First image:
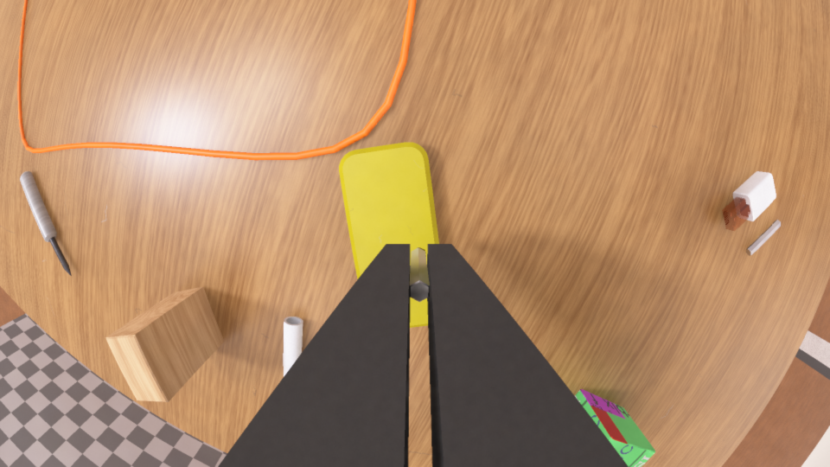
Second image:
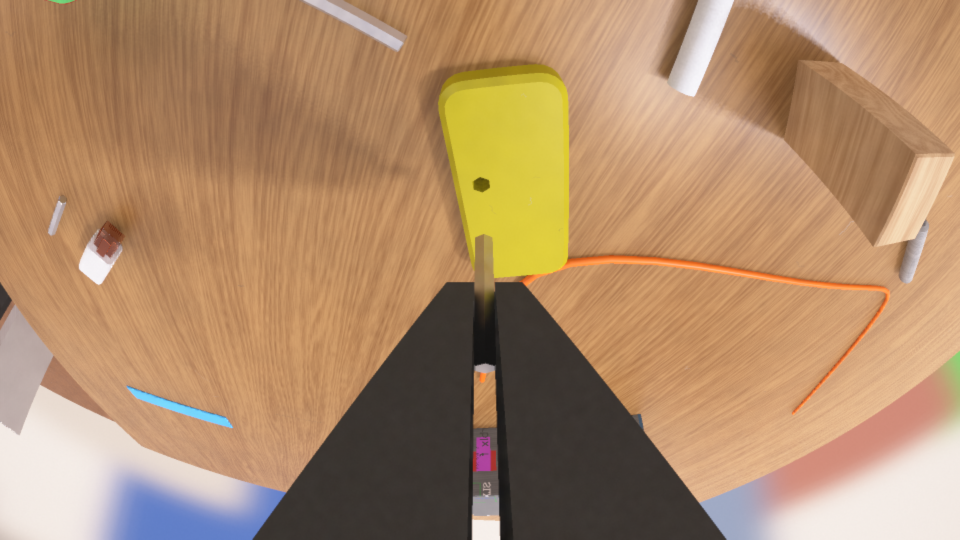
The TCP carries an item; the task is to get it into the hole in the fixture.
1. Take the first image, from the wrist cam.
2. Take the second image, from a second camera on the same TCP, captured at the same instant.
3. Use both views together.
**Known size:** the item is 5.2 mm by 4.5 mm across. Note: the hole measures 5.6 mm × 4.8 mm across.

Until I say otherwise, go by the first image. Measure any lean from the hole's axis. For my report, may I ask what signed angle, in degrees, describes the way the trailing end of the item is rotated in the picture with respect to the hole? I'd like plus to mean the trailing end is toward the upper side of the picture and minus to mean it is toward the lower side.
+3°

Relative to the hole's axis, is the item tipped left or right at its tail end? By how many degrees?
0 degrees

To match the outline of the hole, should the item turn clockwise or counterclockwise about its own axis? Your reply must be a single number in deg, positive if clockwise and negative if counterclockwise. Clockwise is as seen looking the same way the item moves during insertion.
-8

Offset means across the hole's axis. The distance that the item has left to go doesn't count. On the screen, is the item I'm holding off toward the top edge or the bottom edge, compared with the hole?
top

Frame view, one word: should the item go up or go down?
down
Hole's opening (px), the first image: (419, 254)
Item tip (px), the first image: (418, 255)
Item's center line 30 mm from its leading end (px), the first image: (419, 282)
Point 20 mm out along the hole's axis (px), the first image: (420, 270)
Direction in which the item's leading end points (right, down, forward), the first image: [0.00, -0.16, 0.99]
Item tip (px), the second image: (483, 240)
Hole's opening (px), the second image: (481, 184)
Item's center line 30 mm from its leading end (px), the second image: (484, 340)
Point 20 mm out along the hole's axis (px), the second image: (481, 231)
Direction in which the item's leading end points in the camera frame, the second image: [0.00, -0.76, 0.64]
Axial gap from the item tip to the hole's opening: 18 mm
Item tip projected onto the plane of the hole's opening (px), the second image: (483, 197)
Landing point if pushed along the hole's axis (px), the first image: (417, 241)
